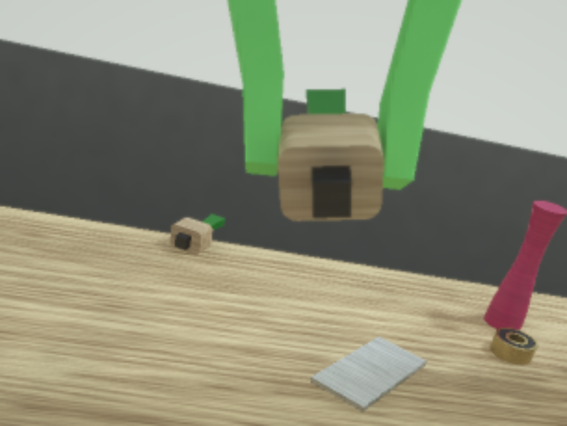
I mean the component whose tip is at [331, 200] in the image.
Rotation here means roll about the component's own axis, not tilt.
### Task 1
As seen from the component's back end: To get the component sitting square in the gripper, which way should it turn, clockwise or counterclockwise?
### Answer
counterclockwise
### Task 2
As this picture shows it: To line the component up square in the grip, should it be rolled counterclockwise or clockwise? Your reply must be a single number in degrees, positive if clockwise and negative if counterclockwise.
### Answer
8
